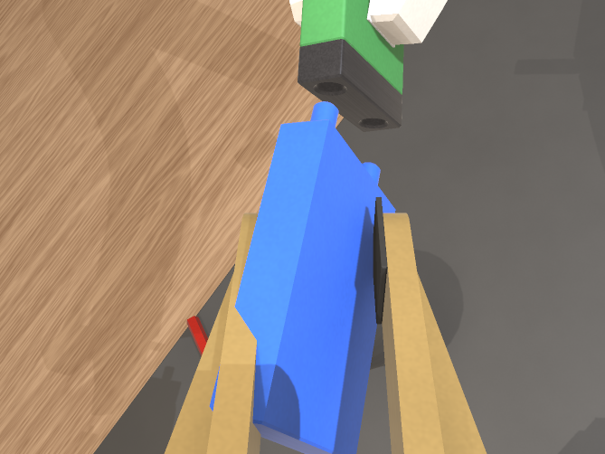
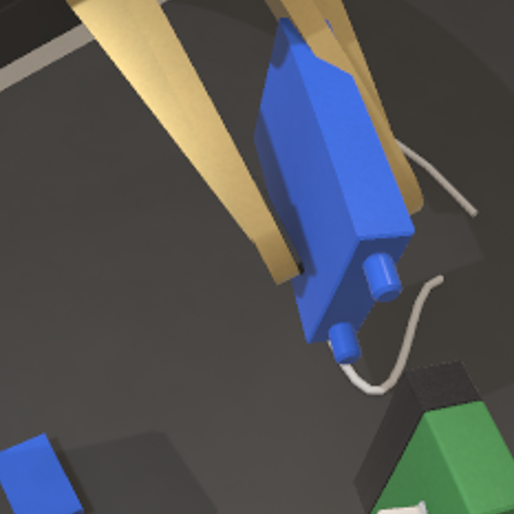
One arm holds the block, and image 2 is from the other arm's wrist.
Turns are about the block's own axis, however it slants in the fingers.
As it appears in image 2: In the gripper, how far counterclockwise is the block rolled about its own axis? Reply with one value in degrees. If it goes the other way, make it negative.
-25
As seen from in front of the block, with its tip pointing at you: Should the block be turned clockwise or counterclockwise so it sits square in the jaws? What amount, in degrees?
counterclockwise, 25 degrees
